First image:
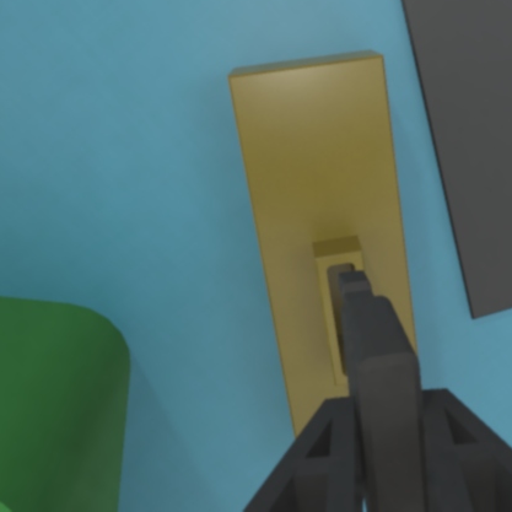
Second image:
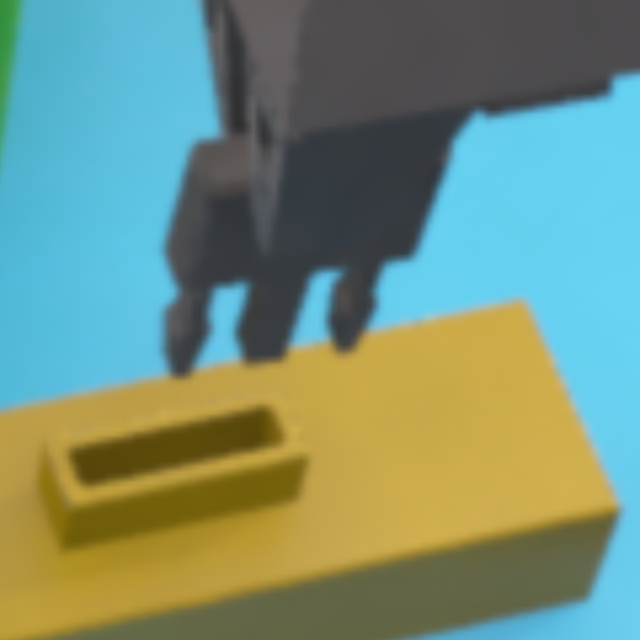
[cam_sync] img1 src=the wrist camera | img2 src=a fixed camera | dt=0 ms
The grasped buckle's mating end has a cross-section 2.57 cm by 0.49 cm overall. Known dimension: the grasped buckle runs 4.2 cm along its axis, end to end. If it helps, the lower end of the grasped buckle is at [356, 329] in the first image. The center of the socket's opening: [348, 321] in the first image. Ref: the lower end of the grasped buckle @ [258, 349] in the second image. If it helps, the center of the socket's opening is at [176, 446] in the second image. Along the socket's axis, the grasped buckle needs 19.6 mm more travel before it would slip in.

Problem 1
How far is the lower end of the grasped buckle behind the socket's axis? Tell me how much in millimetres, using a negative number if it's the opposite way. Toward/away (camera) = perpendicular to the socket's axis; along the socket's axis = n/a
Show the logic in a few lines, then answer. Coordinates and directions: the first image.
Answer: The first image: tip at [356, 329], socket at [348, 321]
The second image: tip at [258, 349], socket at [176, 446]
Let g be the gap along the axis, d the offset away from the first image's camera, and s the offset to the right in the first image
s ≈ 1.1 mm
In the first image it looks 1.8 mm out along the axis: 0.44 g + 0.9 d - 0.01 s = 1.8
In the second image it looks 13.4 mm out along the axis: 0.55 g - 0.45 d - 0.7 s = 13.4
Solving: g = 19.6 mm, d = -7.6 mm
Answer: -7.6

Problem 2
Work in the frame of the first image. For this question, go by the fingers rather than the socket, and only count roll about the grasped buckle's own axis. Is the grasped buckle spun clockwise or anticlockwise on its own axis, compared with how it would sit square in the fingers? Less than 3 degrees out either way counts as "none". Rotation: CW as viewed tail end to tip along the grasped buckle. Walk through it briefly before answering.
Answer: Across its tip, its midline runs from [343, 331] to [369, 327]
Square in the fingers, that would run from [343, 331] to [369, 327]
So it's rolled about 0°
Answer: none

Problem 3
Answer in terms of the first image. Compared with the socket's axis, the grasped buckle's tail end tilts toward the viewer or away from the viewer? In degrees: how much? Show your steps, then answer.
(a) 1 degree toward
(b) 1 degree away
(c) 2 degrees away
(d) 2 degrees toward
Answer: If it were straight, the grasped buckle would be seen about 27° from end-on
It's seen about 25° from end-on
Its tail end leans 27 - 25 = 2° toward the viewer, so its tip points away from the viewer
Answer: d

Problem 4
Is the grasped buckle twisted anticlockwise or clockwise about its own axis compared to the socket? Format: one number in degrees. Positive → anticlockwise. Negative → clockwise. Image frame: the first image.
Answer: -3
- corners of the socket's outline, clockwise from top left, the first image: [325, 266], [354, 261], [370, 372], [342, 377]
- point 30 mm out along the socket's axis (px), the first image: [364, 395]
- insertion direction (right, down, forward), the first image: [-0.14, -0.28, 0.95]
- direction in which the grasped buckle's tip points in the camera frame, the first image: [-0.16, -0.24, 0.96]
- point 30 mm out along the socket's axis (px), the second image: [206, 308]
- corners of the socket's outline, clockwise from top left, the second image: [64, 448], [272, 403], [289, 444], [80, 490]
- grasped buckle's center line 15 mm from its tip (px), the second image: [280, 279]
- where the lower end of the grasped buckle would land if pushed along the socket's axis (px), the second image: [237, 437]
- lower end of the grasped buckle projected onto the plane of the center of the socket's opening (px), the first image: [346, 288]

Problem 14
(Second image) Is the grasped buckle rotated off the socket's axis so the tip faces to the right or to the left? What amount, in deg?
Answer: left, 3 degrees
